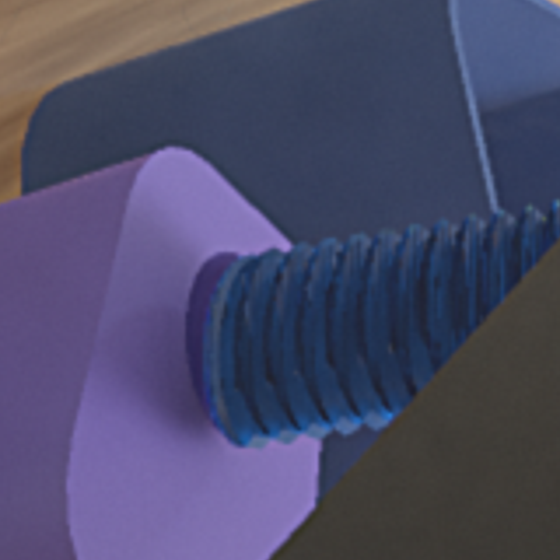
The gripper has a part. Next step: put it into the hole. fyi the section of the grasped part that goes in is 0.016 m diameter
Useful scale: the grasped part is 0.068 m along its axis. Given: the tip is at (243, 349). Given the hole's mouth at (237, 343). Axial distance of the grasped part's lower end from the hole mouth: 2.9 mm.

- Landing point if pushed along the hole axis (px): (211, 359)
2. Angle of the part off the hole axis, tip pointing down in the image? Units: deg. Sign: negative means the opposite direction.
-8
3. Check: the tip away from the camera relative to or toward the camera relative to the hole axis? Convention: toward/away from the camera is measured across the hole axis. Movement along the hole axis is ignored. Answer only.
Toward
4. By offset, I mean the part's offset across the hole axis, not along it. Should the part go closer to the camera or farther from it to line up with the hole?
Farther
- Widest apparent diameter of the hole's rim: 192 px
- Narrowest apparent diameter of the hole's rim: 96 px
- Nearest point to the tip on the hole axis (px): (268, 333)
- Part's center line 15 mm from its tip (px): (414, 320)
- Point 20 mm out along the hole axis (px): (447, 274)
